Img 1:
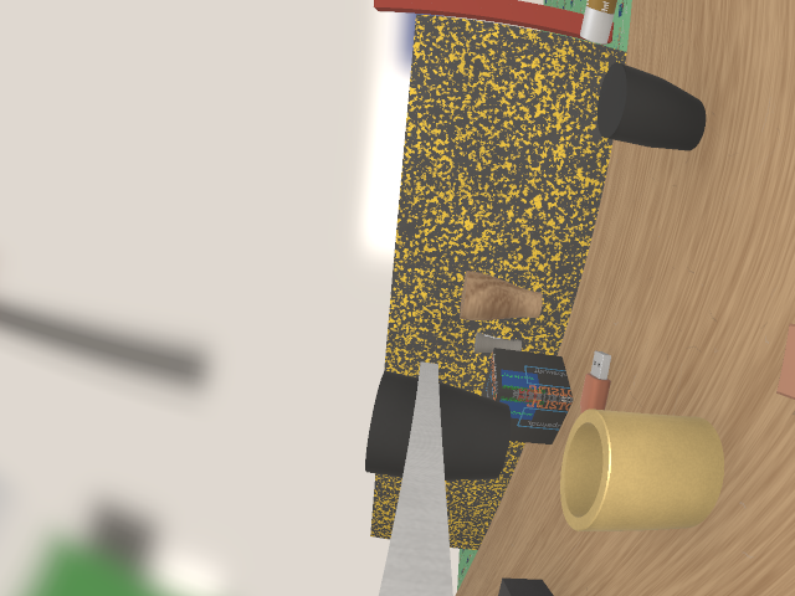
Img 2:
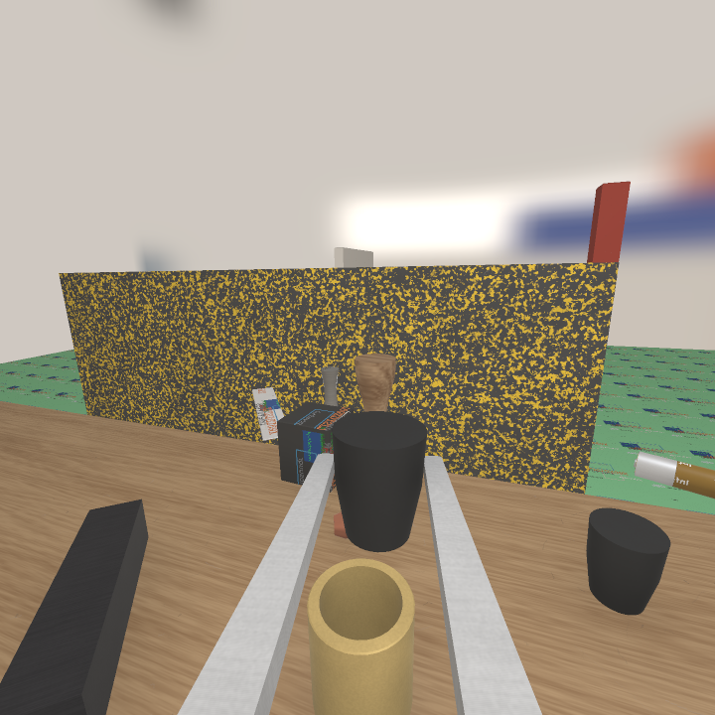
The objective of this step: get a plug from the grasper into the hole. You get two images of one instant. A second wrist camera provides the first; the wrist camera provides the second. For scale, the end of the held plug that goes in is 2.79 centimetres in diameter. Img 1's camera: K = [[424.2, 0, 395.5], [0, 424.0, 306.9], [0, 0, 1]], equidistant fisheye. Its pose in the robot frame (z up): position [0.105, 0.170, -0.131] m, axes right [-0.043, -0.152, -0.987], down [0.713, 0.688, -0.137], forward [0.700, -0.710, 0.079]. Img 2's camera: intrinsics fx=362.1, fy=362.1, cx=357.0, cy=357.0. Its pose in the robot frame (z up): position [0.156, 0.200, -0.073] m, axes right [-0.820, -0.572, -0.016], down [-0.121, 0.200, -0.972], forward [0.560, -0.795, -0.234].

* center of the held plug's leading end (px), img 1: (500, 441)
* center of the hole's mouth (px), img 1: (581, 469)
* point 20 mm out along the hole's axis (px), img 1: (518, 465)
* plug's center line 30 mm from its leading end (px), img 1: (397, 425)
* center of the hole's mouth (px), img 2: (360, 599)
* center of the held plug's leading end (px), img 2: (377, 528)
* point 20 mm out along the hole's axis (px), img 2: (360, 549)
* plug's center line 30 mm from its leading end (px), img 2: (378, 445)
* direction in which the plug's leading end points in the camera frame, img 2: [0.00, 0.98, 0.22]
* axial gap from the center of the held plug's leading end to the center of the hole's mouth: 26.3 mm
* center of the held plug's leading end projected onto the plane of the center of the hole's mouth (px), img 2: (377, 592)
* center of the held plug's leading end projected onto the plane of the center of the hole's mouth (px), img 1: (585, 448)

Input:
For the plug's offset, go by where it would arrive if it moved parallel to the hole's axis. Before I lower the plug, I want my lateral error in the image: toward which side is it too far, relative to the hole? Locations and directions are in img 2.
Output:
The right.

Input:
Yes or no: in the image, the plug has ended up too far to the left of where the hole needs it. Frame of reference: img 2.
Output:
No
